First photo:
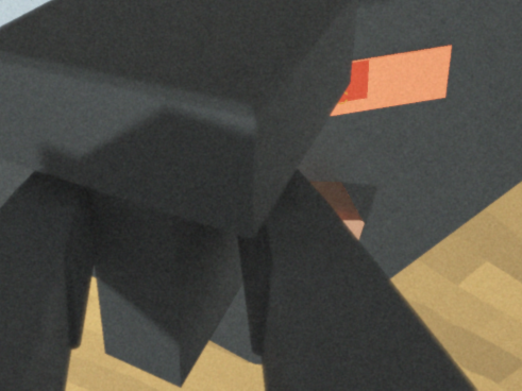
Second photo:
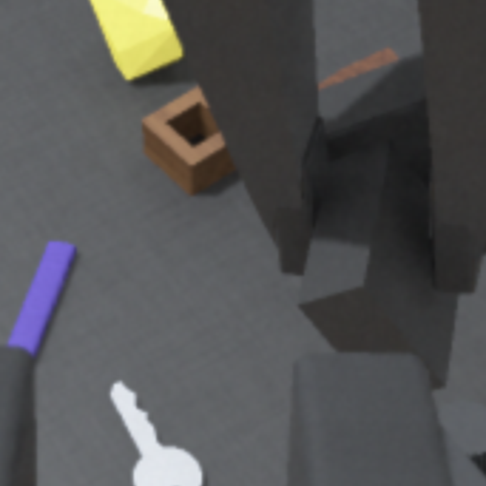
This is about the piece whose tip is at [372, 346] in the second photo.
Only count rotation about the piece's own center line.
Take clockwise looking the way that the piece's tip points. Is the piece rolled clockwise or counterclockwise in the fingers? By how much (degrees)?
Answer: Clockwise, 27.7 deg
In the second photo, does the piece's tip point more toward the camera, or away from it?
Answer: Toward
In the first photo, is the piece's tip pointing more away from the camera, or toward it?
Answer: Away
